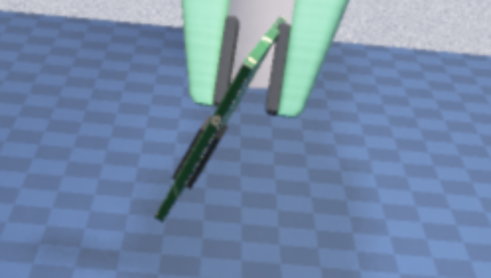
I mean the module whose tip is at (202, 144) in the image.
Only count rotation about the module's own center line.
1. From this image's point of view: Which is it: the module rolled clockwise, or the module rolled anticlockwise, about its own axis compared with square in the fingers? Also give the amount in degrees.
clockwise, 23 deg
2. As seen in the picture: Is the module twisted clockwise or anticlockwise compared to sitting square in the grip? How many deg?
clockwise, 23 deg
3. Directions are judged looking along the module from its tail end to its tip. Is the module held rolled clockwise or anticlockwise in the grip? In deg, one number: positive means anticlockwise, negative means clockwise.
+23
